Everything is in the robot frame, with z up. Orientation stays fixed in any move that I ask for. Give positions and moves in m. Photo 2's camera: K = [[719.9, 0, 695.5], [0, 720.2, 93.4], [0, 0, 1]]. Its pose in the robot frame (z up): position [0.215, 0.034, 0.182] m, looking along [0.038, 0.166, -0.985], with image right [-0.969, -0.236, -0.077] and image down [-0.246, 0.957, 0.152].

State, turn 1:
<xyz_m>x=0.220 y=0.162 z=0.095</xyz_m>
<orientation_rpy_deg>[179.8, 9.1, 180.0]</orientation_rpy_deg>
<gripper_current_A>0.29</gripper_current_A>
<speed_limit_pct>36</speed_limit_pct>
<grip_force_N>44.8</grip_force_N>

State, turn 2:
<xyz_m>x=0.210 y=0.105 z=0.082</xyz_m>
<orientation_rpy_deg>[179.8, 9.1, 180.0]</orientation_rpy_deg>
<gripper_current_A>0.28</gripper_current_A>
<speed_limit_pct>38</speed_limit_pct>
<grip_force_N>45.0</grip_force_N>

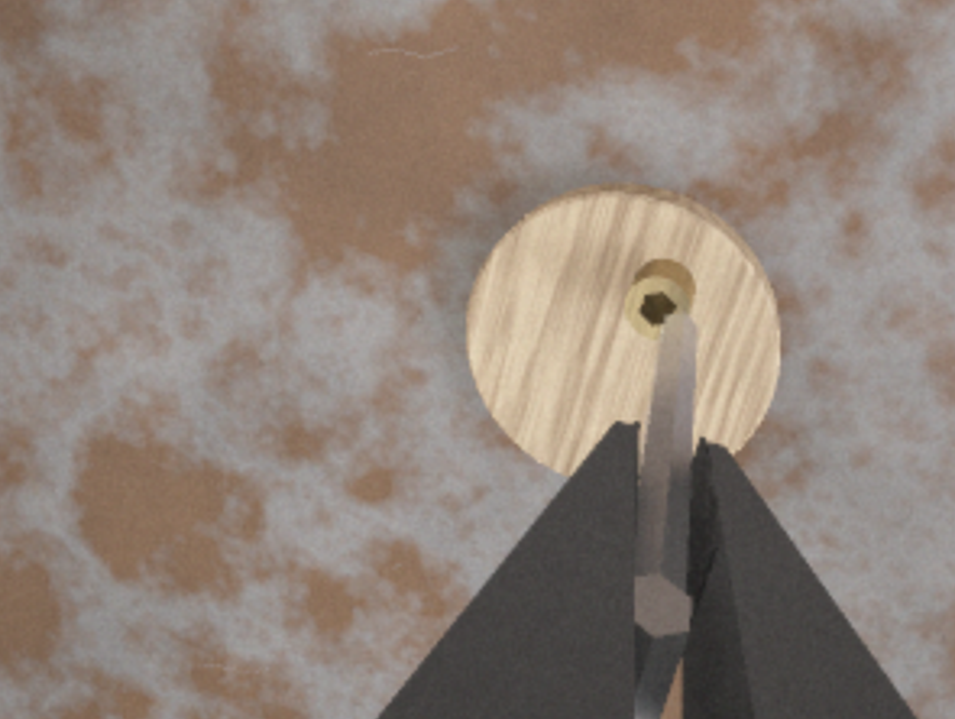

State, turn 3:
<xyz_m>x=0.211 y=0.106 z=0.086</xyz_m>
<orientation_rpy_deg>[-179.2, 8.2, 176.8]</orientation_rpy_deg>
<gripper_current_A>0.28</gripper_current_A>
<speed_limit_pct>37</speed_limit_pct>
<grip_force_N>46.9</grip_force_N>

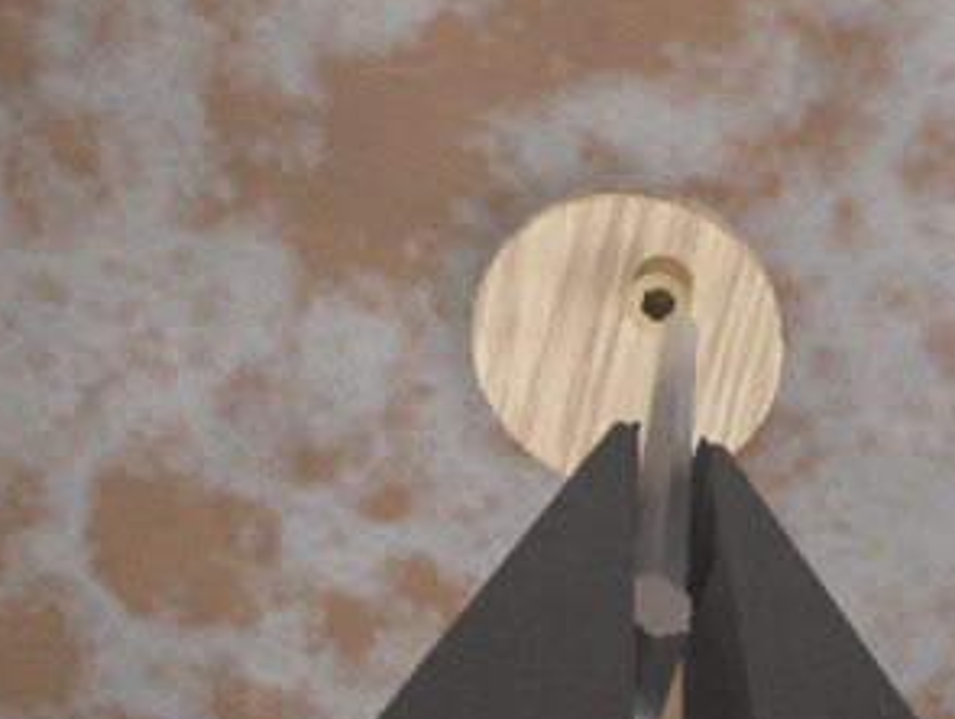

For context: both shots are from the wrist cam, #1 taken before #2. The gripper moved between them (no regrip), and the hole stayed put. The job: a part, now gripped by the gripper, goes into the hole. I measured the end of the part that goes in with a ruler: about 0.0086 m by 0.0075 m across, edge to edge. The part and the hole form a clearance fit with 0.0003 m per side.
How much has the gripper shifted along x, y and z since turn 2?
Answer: x=0.001 y=0.001 z=0.004
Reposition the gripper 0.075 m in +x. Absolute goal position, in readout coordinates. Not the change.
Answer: x=0.286 y=0.106 z=0.086
